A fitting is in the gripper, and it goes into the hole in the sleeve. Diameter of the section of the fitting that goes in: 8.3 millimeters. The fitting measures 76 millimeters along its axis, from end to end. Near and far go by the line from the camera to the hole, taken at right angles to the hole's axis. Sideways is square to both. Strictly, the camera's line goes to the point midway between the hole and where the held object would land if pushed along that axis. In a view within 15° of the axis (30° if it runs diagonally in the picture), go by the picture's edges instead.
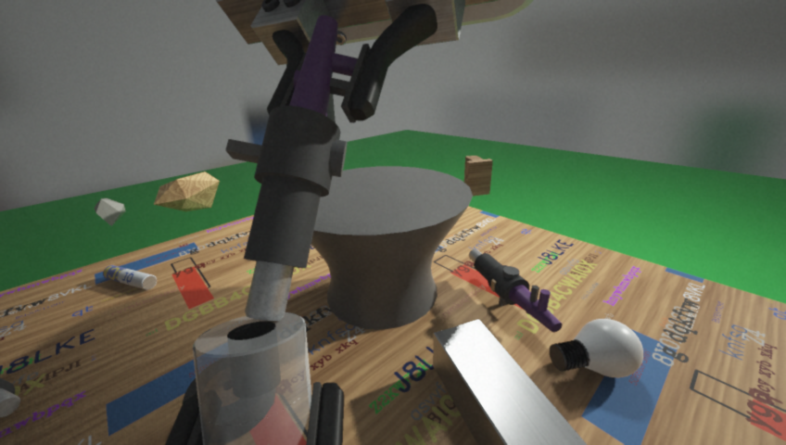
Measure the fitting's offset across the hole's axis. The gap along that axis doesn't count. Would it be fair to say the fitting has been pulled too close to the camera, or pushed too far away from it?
pushed

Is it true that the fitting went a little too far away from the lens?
Yes

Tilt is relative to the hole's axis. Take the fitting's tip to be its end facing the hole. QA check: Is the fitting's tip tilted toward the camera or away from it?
The tip is tilted 10° toward the camera.

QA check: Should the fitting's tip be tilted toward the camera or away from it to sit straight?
The tip should be tilted 10° away from the camera.

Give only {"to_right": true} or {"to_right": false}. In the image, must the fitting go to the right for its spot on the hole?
{"to_right": false}

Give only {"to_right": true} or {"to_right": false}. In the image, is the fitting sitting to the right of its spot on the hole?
{"to_right": true}

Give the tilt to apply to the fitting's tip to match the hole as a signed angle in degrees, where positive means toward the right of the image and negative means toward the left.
+18°

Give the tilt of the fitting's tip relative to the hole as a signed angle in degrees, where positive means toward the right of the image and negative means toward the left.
-18°
